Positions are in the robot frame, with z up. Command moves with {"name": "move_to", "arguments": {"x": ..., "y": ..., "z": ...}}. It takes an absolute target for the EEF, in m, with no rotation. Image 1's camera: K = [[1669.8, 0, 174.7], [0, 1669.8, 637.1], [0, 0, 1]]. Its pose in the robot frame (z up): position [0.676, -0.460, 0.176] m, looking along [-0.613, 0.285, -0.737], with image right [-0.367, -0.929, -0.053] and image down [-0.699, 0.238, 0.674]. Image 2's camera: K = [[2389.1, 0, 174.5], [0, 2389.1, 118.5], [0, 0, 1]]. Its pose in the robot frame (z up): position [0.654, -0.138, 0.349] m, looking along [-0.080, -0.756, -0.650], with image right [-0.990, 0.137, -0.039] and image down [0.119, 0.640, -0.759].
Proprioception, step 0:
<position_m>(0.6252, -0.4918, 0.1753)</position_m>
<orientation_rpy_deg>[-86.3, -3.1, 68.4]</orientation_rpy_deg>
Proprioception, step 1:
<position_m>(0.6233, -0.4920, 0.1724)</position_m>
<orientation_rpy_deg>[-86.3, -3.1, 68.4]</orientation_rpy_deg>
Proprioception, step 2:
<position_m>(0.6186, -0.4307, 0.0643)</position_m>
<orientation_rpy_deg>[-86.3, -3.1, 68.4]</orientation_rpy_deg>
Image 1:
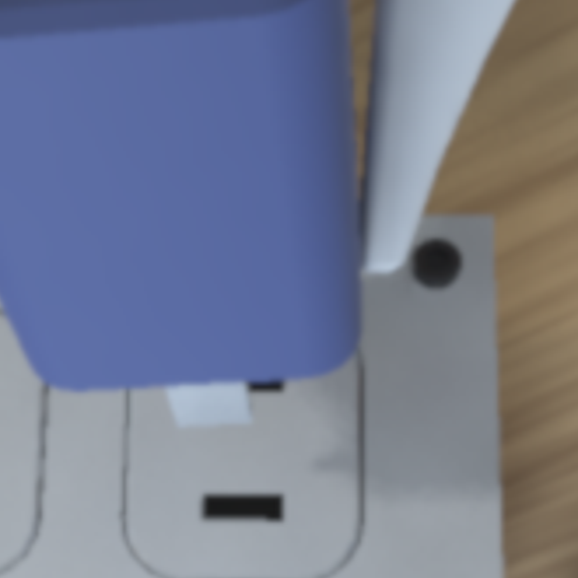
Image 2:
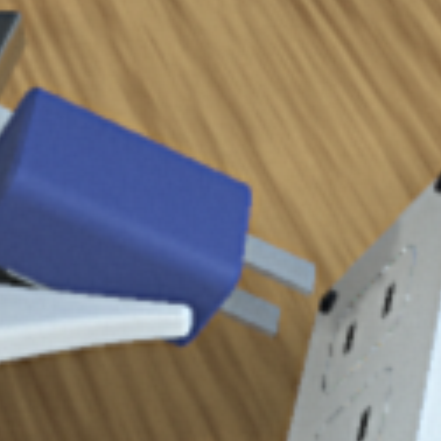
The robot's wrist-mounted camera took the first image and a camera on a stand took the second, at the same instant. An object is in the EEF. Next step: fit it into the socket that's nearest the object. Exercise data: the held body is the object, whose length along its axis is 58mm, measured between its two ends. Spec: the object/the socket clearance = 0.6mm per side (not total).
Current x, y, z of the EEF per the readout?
(0.6186, -0.4307, 0.0643)
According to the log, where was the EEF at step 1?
(0.6233, -0.4920, 0.1724)
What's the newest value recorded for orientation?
[-86.3, -3.1, 68.4]
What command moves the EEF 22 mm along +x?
{"name": "move_to", "arguments": {"x": 0.6406, "y": -0.4307, "z": 0.0643}}
